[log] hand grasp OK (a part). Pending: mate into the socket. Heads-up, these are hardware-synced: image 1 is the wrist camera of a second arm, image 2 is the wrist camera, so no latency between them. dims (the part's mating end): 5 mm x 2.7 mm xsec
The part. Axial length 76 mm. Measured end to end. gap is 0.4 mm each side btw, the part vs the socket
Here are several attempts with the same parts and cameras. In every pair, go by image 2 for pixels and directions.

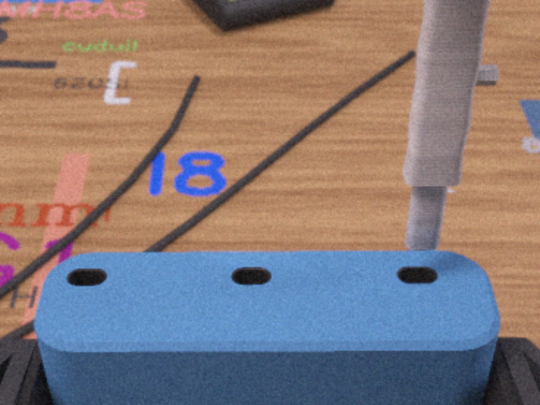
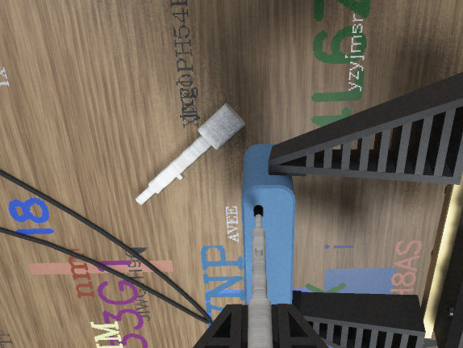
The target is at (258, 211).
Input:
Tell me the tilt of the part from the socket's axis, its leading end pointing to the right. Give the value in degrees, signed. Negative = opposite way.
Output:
0
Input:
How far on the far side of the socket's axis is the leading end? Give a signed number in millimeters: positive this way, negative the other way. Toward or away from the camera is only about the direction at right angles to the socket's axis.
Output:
0
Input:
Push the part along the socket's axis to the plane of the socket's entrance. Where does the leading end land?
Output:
(258, 211)
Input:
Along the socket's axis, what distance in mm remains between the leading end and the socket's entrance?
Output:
6 mm

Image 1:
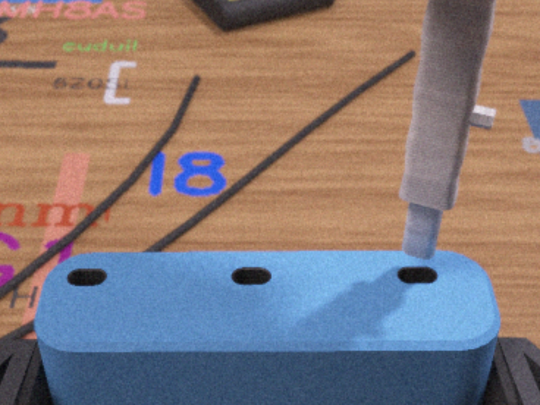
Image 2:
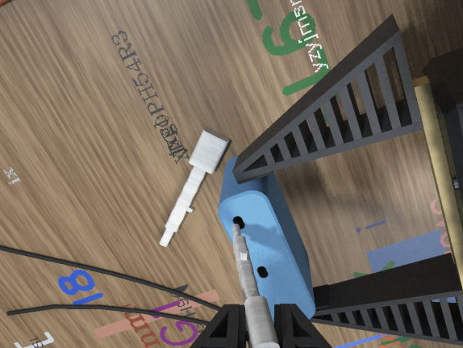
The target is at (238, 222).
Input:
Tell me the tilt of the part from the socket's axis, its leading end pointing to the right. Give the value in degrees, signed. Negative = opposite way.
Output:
-8
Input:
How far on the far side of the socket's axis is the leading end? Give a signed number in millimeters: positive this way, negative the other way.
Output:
1
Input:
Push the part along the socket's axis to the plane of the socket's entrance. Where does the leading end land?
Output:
(236, 224)
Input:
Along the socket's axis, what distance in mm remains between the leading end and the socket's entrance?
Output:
4 mm

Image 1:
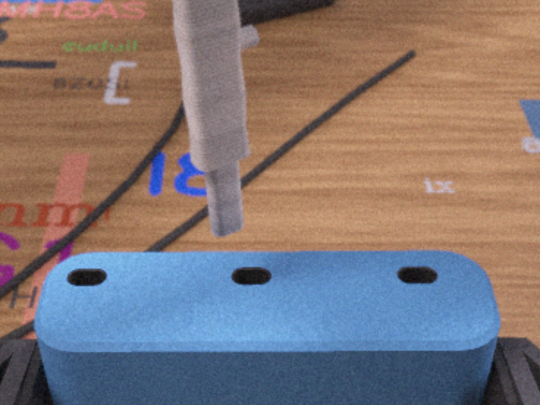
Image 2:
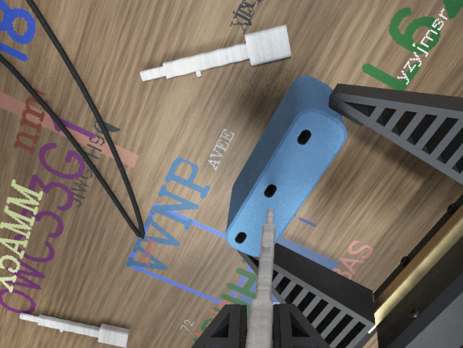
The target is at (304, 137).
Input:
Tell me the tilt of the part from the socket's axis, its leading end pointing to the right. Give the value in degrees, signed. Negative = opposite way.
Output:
2
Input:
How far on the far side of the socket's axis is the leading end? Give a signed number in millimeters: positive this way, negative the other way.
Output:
25
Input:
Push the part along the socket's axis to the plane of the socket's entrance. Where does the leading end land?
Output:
(270, 199)
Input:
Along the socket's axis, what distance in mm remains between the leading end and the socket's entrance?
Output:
11 mm

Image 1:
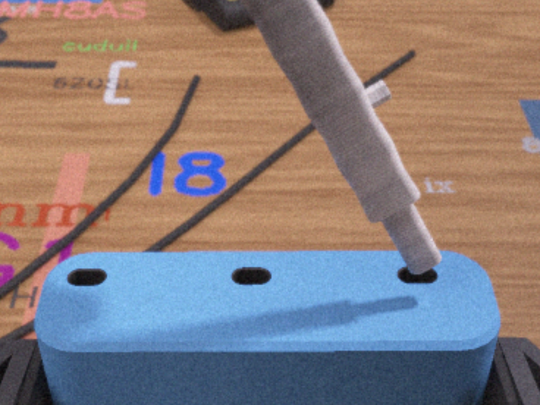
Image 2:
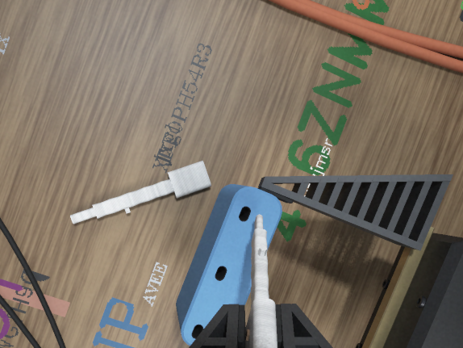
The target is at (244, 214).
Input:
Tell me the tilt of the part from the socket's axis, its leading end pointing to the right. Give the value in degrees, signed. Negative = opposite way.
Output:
11
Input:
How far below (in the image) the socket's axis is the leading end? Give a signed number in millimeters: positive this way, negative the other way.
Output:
2
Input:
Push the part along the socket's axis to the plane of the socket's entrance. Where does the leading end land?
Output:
(255, 218)
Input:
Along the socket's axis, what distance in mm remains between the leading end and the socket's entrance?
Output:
7 mm
